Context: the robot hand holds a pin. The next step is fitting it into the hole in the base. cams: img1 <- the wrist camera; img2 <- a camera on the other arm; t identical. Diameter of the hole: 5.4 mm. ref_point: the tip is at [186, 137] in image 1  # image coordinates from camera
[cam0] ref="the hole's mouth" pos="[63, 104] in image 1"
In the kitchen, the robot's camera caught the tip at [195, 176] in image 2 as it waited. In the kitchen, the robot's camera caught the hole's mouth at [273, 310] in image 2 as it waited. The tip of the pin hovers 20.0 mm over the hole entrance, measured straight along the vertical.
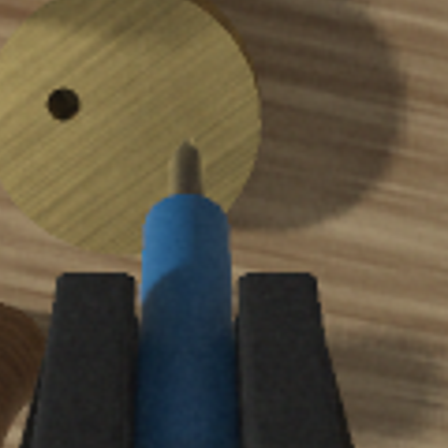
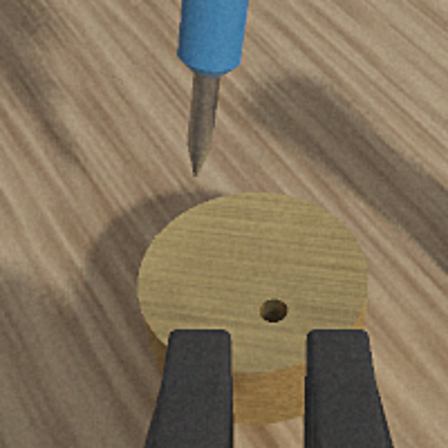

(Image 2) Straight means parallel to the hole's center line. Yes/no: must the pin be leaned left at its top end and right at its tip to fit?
yes

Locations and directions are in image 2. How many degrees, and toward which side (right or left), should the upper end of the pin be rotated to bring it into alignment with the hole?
12° to the left

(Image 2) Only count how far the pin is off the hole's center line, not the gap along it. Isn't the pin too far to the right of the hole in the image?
No

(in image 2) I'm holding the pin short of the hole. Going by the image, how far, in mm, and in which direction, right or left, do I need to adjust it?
11.5 mm, right

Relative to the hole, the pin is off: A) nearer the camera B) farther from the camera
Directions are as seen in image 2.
B

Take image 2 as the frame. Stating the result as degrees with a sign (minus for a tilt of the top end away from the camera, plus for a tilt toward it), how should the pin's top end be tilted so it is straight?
+13°

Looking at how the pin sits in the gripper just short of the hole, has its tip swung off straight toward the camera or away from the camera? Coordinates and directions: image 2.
Its tip has swung 13° toward the camera.
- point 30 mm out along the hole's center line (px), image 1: [28, 144]
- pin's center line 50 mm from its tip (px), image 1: [186, 372]
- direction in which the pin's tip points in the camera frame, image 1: [0.00, -0.56, 0.83]
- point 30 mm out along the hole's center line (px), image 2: [266, 200]
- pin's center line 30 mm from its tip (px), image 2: [213, 16]
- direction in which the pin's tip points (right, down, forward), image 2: [-0.15, 0.78, 0.61]
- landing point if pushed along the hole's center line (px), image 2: [206, 247]
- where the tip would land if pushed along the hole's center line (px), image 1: [193, 111]

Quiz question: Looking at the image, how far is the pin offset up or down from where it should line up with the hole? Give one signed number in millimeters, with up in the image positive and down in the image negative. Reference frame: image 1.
-1.0 mm

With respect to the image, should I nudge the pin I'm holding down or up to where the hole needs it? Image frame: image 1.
up
